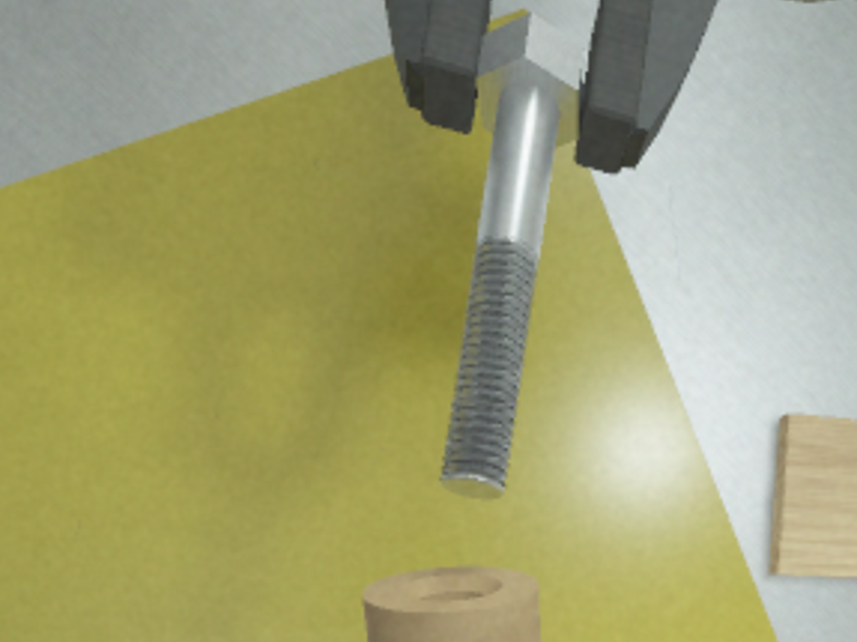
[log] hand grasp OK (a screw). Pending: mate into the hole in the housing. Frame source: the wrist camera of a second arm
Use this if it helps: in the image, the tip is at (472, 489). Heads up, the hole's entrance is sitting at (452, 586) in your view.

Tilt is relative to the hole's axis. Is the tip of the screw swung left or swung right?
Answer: It's swung left.
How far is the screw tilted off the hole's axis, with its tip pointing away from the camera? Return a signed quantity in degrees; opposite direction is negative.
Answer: -24
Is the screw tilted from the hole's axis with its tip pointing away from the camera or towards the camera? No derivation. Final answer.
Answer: towards
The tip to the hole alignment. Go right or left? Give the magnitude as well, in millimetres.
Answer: left, 3.1 mm
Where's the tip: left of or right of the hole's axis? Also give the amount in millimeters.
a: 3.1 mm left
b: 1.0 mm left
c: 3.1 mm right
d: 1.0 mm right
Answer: c
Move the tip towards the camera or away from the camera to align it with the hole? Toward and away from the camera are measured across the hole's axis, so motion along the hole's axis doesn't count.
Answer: towards
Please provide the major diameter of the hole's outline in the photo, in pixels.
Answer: 73 px
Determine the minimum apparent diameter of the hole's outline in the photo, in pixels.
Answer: 19 px
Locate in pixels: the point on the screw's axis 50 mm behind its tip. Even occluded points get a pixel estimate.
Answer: (529, 104)
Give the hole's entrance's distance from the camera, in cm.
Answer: 8.3 cm
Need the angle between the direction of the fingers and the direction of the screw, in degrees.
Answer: 0°
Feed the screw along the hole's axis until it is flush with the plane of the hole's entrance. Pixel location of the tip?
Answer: (477, 577)
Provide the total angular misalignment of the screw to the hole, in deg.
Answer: 27°
